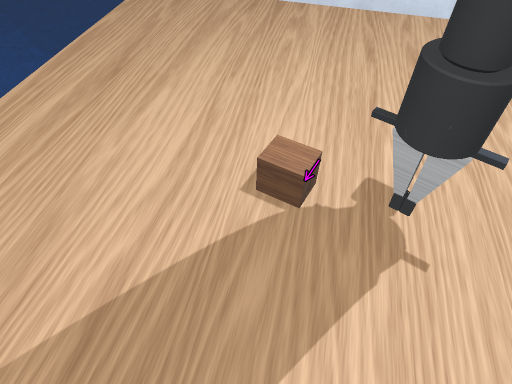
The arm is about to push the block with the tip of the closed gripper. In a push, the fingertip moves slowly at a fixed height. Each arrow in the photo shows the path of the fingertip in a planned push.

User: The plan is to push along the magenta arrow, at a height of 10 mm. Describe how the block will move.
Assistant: It slides, and turns clockwise by about 10° (seen from above).

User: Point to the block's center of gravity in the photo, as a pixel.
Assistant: (288, 171)
